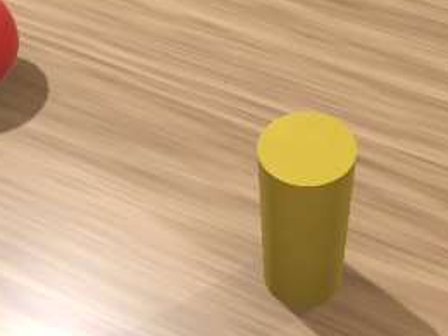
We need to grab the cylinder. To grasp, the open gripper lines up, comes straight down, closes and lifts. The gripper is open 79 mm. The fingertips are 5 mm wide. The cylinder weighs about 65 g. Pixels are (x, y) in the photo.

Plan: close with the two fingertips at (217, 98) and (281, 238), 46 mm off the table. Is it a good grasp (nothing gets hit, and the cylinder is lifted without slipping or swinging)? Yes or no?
No
